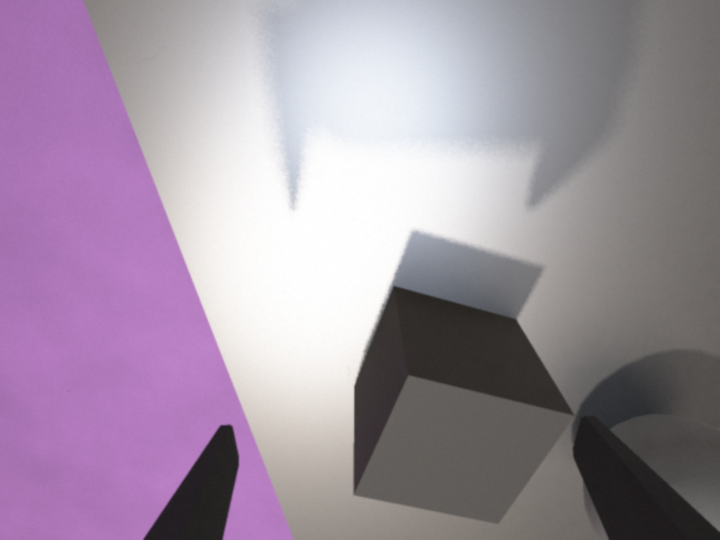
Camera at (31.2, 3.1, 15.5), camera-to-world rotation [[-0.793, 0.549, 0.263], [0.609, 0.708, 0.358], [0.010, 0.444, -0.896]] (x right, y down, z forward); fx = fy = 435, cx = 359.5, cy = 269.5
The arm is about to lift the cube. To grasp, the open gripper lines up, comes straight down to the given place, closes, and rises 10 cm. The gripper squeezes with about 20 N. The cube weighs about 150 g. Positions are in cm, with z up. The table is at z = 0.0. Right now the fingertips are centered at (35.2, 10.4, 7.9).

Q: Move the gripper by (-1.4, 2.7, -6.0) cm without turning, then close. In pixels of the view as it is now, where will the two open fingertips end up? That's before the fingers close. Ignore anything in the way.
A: (351, 338) and (567, 333)

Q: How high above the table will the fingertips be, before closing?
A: 1.9 cm

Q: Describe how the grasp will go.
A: It's held firmly, and lifts cleanly.
